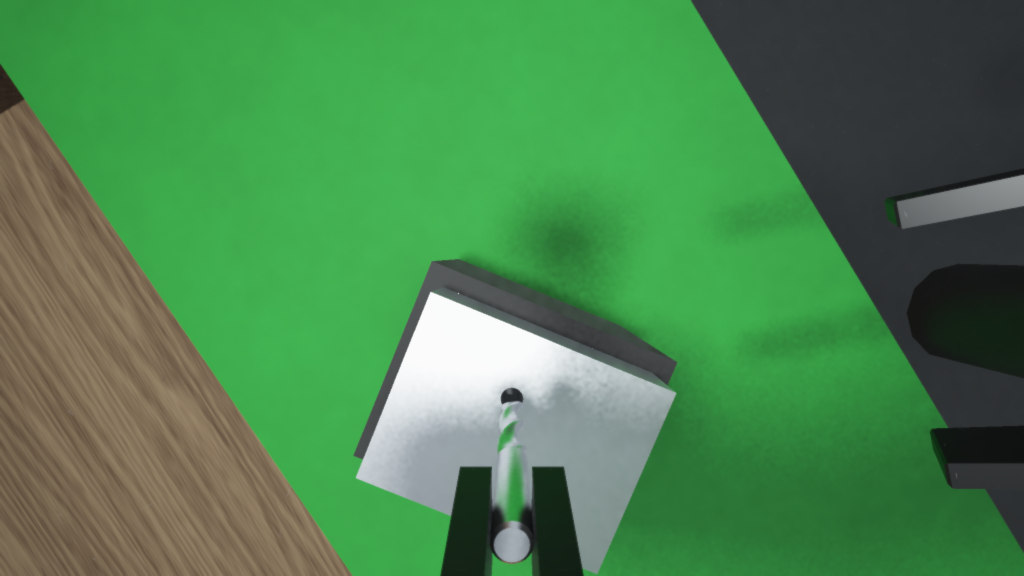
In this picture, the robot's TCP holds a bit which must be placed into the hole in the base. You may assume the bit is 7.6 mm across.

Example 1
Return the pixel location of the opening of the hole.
(511, 398)
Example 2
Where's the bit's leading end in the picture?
(511, 406)
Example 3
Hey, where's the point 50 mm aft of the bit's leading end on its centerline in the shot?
(511, 469)
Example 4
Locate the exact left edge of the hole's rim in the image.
(500, 399)
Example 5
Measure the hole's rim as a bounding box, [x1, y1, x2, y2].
[500, 387, 523, 410]
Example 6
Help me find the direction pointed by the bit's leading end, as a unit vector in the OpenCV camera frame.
[0.00, -0.06, 1.00]
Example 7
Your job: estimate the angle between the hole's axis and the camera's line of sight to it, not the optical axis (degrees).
15°
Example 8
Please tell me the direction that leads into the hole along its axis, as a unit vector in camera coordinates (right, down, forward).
[0.00, -0.06, 1.00]
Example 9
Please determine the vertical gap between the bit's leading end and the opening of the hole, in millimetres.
9 mm
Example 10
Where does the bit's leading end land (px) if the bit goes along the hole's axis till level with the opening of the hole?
(511, 398)
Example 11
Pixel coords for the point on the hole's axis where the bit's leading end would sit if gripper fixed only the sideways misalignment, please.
(511, 406)
